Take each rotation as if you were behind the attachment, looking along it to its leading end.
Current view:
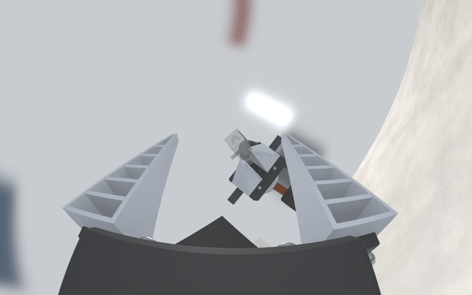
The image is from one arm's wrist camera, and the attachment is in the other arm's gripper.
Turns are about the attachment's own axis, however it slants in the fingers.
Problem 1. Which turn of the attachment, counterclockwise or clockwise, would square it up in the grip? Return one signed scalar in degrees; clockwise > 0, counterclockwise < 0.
+10.3

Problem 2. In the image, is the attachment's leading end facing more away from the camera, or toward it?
Toward
